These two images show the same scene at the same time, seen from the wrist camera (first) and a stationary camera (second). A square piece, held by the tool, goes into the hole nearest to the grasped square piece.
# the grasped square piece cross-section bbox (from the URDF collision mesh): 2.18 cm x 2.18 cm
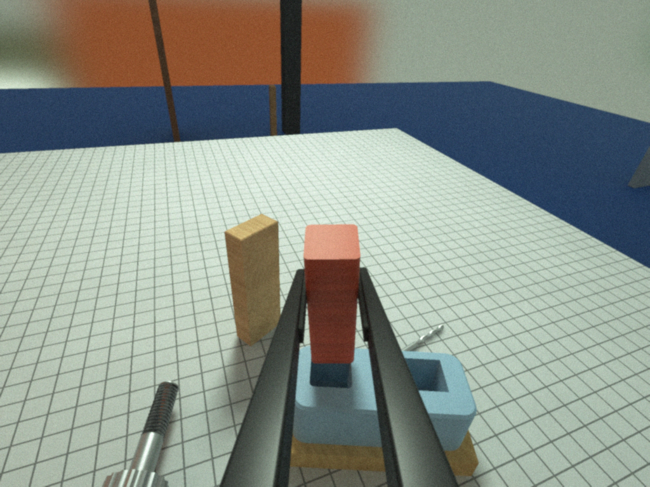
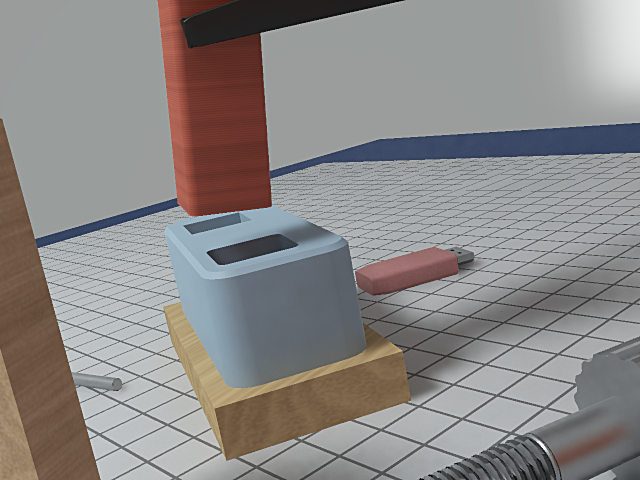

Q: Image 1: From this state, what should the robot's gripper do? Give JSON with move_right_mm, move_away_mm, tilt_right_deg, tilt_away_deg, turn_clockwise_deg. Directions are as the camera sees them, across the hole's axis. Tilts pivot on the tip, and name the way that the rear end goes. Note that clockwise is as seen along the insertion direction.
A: {"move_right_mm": 0.5, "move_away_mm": -4.9, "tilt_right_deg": 3, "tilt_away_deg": 7, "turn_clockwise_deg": 1}
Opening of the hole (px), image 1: (331, 369)
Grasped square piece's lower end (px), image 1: (332, 344)
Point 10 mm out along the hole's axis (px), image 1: (332, 356)
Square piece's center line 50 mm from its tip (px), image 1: (331, 278)
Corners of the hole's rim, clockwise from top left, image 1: (311, 351), (350, 353), (352, 388), (309, 386)
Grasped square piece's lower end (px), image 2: (223, 204)
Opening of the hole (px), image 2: (251, 248)
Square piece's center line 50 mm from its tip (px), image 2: (207, 10)
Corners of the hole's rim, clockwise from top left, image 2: (204, 251), (278, 233), (300, 245), (219, 266)
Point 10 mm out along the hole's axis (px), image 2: (243, 213)
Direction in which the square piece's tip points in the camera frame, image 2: [0.05, 0.97, 0.25]
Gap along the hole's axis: 13.7 mm
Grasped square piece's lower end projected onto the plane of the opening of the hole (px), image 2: (234, 253)
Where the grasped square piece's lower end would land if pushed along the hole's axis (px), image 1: (330, 361)
